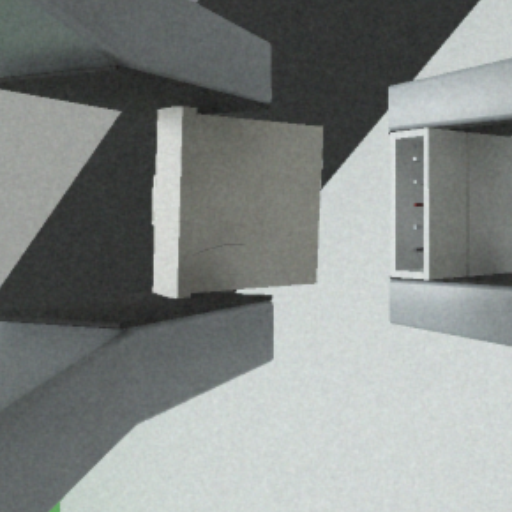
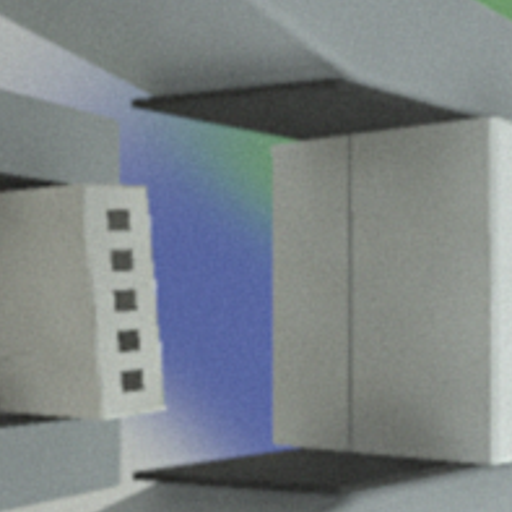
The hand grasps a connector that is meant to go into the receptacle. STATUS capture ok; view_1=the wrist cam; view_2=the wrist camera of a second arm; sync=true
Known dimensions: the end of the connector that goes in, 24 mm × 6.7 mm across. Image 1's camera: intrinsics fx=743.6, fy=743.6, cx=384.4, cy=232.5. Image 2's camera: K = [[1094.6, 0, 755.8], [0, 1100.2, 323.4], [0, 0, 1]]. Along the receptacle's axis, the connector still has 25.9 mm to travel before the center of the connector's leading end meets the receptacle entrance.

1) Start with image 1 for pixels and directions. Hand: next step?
Twist the connector 4.7° counterclockwise, as seen from its back end. Shift the connector 4 mm away from the camera. Then push it straight in.
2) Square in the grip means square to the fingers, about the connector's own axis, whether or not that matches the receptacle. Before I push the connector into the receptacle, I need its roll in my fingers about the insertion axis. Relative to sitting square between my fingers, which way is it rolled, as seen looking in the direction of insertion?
Clockwise
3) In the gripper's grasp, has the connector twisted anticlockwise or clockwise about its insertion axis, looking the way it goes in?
Clockwise
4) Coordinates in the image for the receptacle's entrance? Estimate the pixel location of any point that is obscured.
[409, 204]
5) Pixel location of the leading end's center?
[308, 204]
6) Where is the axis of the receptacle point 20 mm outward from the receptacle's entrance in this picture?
[323, 203]
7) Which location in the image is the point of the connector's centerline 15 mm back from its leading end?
[223, 203]
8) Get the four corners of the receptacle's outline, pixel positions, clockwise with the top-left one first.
[395, 138], [423, 135], [424, 272], [395, 270]
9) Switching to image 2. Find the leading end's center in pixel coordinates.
[125, 300]
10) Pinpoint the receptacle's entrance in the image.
[318, 295]
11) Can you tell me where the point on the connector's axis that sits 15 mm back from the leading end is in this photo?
[51, 301]
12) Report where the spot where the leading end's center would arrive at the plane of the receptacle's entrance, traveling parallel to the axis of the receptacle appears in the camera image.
[283, 298]
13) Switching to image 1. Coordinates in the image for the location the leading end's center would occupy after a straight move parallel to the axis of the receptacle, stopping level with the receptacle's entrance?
[424, 205]
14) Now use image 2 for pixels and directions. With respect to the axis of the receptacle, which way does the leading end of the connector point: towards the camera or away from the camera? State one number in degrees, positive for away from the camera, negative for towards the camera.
-0.5
